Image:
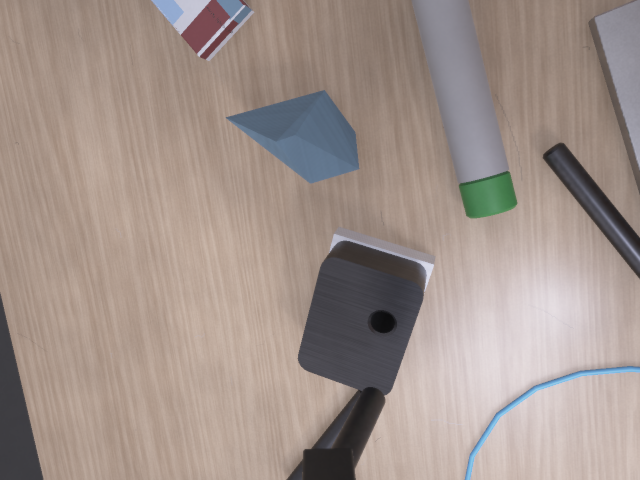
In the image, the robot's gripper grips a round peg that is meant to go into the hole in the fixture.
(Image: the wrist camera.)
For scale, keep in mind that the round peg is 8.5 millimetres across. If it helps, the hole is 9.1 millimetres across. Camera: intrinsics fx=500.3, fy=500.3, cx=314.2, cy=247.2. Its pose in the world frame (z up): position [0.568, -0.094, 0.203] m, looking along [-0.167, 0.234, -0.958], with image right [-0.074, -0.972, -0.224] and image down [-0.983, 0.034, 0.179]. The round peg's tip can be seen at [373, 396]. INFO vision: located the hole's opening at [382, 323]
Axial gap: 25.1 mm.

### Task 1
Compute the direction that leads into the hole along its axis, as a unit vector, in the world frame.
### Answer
[0.14, -0.05, -0.99]

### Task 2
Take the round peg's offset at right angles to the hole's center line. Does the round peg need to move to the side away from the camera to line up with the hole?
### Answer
No

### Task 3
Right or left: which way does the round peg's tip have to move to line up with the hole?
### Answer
left

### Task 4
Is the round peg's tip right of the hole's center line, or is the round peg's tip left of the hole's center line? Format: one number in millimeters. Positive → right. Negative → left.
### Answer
+4

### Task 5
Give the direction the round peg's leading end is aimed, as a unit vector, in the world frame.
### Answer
[0.13, -0.18, -0.98]

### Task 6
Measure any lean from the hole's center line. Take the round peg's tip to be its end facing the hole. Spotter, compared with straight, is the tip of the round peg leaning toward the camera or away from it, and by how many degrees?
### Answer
Toward the camera, 2°

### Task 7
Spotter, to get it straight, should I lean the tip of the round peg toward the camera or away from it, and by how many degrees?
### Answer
Away from the camera, 2°

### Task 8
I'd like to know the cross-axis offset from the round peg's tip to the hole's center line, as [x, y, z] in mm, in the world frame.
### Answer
[14.3, -0.3, 2.0]

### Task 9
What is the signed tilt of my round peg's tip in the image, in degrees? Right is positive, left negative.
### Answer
8°
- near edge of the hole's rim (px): [385, 312]
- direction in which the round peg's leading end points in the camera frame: [0.39, -0.31, 0.87]
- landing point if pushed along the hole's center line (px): [383, 357]
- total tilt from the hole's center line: 8°
